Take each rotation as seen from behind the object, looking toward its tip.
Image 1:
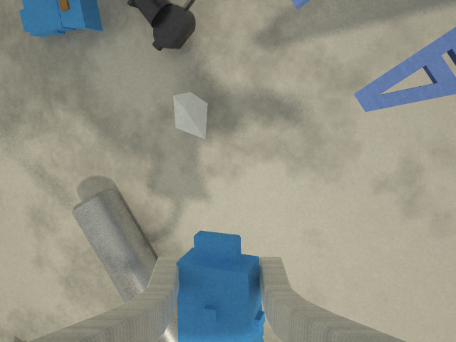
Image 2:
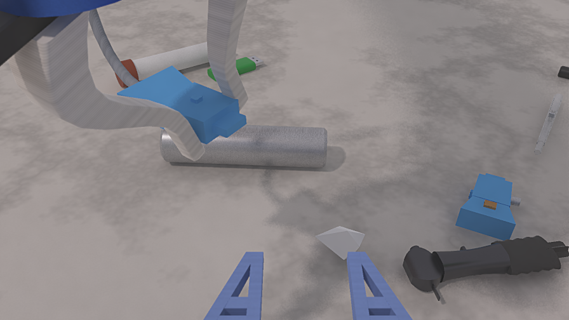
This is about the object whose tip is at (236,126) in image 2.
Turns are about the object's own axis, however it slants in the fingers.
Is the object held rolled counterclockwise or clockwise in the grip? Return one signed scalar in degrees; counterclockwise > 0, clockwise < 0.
22
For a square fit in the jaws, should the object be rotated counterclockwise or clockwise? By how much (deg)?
clockwise, 22°
